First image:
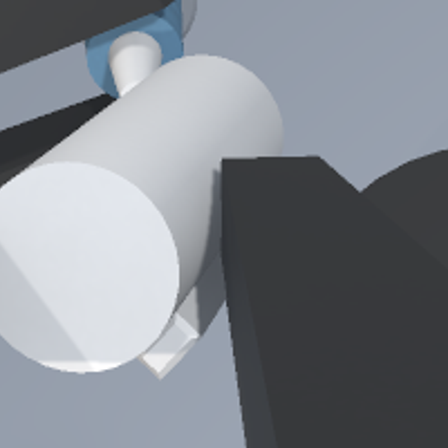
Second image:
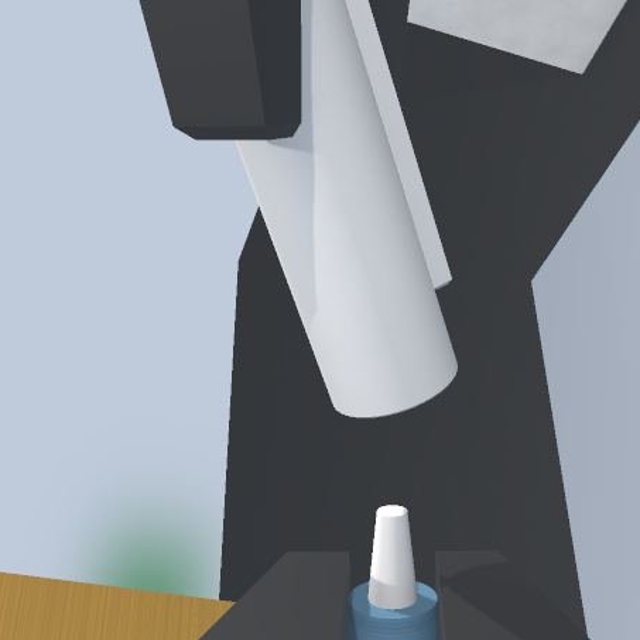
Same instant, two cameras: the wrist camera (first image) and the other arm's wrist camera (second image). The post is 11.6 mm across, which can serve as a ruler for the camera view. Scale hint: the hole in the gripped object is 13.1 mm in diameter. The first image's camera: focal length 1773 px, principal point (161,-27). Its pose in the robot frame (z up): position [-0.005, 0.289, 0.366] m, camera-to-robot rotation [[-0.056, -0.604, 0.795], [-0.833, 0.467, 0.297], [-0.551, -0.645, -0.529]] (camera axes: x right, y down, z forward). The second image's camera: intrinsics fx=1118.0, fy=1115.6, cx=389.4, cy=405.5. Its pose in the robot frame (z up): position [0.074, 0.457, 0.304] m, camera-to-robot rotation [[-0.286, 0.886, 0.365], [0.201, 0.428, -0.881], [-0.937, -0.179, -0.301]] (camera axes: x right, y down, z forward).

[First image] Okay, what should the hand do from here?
Swing the gripped object's back end 14 degrees to the right and 14 degrees away from the viewer, pivoting on its leading end. Shift the gripped object 6.2 mm to the left and 1.3 mm away from the viewer. Then push it straight on.
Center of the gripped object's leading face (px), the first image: (205,133)
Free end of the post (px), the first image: (137,97)
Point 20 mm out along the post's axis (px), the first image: (143,184)
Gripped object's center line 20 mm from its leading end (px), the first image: (156,183)
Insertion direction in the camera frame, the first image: [-0.04, -0.33, 0.94]
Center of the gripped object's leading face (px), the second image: (395,385)
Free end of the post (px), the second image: (392,510)
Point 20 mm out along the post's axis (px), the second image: (390,339)
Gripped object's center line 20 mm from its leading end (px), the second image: (341,226)
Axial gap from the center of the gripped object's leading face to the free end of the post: 13.1 mm
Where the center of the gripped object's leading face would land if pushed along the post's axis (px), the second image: (396,490)
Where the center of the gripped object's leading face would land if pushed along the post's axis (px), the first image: (197,79)
